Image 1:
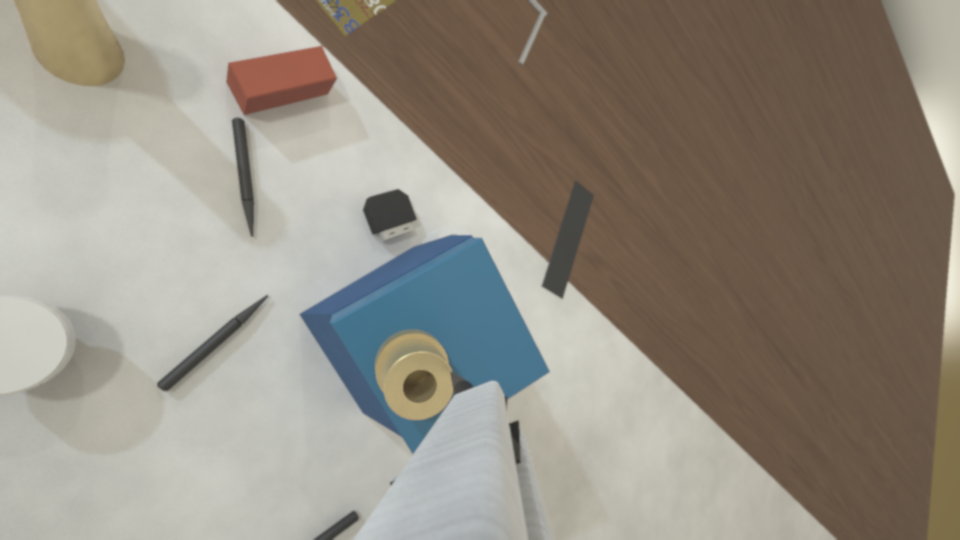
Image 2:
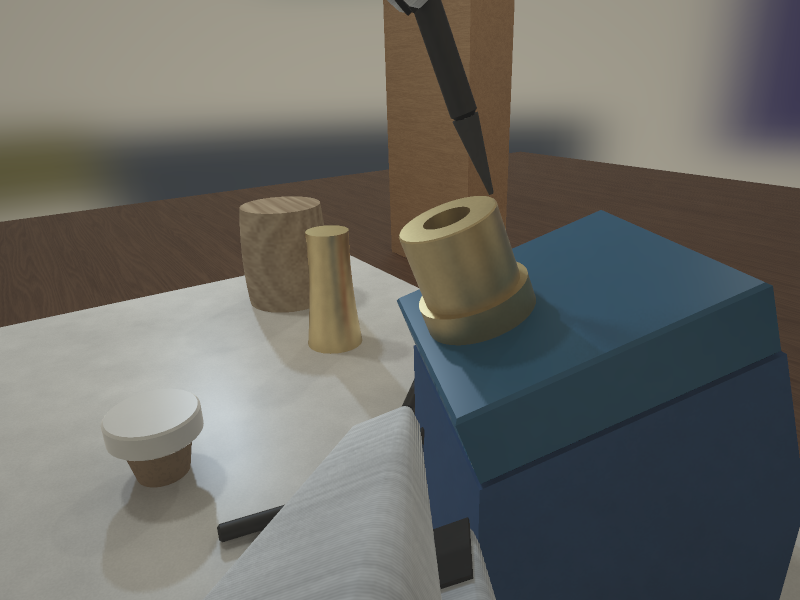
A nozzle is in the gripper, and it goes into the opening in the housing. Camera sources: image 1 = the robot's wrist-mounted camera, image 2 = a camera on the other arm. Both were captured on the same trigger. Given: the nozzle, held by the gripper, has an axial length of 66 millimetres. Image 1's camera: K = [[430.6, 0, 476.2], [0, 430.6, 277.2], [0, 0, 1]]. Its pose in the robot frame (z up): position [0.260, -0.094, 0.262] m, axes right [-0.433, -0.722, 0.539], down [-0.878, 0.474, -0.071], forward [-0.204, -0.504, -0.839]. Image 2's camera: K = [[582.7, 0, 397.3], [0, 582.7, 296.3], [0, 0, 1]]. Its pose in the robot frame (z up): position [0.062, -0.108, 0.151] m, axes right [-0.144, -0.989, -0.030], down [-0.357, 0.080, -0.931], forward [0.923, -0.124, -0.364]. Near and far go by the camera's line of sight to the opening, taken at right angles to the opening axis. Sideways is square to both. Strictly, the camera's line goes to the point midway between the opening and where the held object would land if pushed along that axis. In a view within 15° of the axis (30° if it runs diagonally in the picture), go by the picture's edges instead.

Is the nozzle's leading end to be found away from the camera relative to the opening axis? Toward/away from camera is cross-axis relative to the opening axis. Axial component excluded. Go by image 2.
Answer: Yes
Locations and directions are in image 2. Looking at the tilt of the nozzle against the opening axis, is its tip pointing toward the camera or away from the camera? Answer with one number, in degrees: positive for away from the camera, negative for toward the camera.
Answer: -3
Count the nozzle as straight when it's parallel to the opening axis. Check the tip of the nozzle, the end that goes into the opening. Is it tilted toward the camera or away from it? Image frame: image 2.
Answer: Toward the camera
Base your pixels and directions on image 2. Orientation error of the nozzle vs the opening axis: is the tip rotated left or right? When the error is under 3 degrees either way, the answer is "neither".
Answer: neither
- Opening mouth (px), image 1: [420, 386]
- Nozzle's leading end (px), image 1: [451, 373]
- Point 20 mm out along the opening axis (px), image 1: [428, 407]
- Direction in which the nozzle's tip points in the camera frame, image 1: [-0.24, -0.06, 0.97]
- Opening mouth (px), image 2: [446, 217]
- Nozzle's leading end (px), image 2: [491, 193]
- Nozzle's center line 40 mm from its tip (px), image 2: [434, 28]
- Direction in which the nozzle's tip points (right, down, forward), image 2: [0.37, 0.86, 0.34]
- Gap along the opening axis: 1.6 mm
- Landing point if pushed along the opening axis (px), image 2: [493, 199]
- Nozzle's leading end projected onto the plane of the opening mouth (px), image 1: [451, 372]
